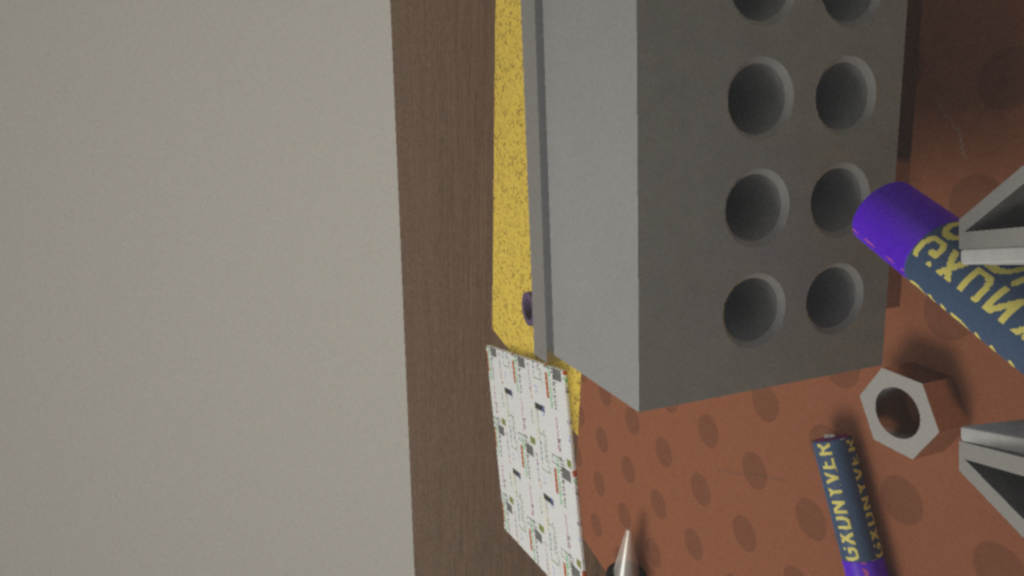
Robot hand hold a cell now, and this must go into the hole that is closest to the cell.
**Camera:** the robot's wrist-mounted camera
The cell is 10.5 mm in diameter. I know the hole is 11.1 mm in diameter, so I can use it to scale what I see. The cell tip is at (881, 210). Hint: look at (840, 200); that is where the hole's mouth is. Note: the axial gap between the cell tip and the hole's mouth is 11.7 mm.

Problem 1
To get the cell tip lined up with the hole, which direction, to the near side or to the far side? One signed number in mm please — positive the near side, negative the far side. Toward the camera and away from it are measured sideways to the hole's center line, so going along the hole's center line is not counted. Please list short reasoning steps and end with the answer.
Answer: Tip at (881, 210), hole at (840, 200)
Gap along the axis ≈ 11.7 mm
Pushed straight in, it lands at (823, 205)
Its miss has a component of 15.8 px to the near side
Scale that way ≈ 4.56 px/mm
Offset = 15.8 / 4.56 = 3.5 mm
Answer: -3.5
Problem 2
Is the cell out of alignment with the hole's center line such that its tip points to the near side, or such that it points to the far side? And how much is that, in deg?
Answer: Far side, 1°
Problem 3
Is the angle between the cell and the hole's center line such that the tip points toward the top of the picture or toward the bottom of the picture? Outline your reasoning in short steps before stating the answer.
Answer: Tip at (881, 210)
20 mm back along its center line: (984, 287)
If it were straight, that would be at (1014, 223)
The difference has a component of 67.3 px toward the bottom of the picture
At about 7.83 px/mm, that's 67.3 / 7.83 = 8.6 mm
Its rear end leans asin(8.6 / 20) = 25° that way, so its tip points toward the top of the picture
Answer: Up
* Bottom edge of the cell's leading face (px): (865, 238)
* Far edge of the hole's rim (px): (865, 202)
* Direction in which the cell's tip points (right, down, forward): [-0.25, -0.58, 0.77]
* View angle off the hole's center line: 46°
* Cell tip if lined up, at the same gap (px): (899, 205)
